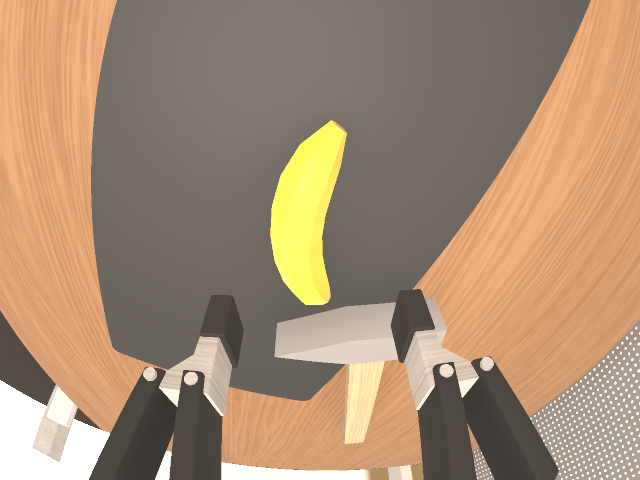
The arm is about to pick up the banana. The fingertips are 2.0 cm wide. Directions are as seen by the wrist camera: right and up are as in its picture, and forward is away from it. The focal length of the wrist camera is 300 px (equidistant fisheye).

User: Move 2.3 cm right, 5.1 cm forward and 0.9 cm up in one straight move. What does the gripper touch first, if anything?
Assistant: The banana

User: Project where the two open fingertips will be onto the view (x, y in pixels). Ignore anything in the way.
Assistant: (303, 276) and (411, 272)

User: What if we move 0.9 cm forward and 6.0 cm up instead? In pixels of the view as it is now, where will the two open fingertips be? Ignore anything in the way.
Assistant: (244, 171) and (388, 167)

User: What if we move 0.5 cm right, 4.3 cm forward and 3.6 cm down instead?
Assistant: (271, 357) and (382, 352)
